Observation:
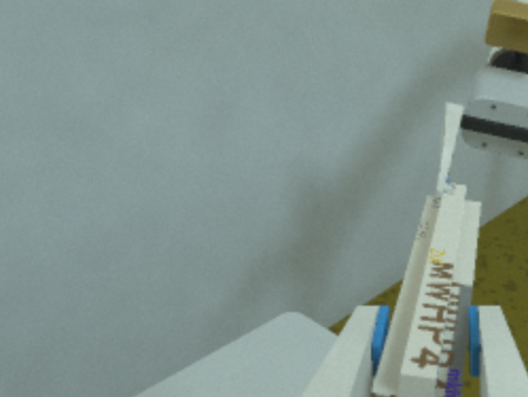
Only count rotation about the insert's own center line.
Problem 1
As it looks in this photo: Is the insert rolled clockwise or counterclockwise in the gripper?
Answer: Clockwise
